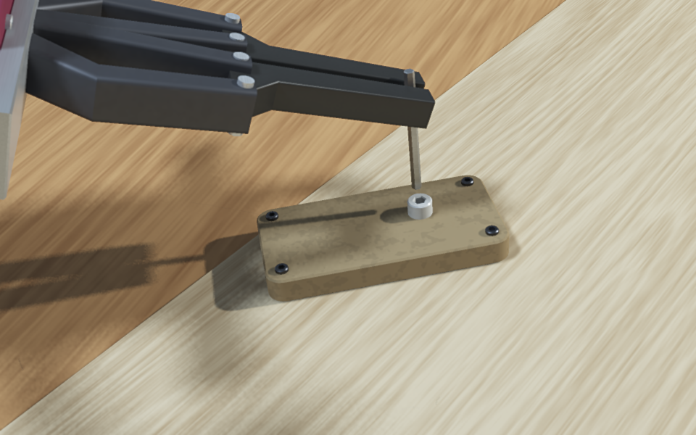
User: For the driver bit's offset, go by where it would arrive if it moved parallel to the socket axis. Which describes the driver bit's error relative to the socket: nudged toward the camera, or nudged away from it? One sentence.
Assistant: It's nudged away from the camera.
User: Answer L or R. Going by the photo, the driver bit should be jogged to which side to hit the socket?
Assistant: R
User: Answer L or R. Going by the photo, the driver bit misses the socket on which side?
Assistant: L
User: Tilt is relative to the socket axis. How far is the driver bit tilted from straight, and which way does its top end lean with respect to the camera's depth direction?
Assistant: 2 degrees, top end away from the camera
